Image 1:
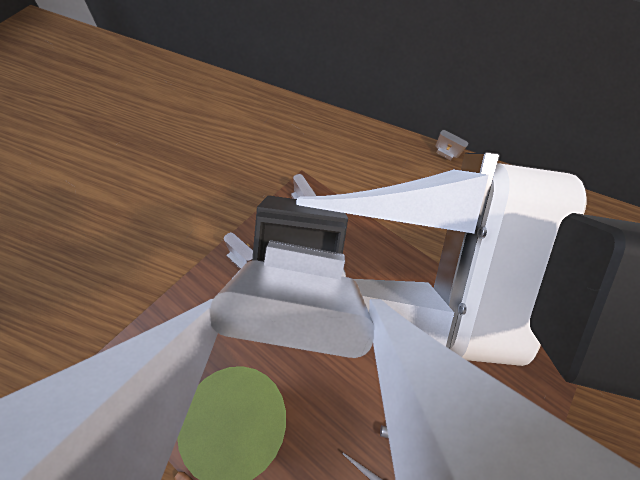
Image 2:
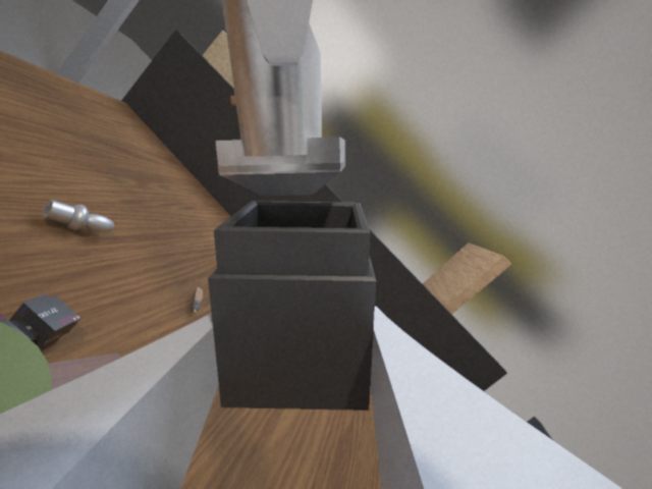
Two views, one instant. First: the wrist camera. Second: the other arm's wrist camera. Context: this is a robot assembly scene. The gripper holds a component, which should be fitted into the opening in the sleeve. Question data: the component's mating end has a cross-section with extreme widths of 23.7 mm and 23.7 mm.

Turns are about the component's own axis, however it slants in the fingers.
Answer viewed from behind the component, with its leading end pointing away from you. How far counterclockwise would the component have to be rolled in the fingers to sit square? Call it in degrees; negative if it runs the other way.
11

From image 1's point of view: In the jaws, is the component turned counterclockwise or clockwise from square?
clockwise

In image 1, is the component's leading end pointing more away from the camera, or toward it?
away

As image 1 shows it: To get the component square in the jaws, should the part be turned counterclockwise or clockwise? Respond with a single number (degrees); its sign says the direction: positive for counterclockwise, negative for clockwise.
11

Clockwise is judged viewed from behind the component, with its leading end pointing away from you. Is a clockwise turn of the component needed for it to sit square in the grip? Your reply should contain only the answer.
no
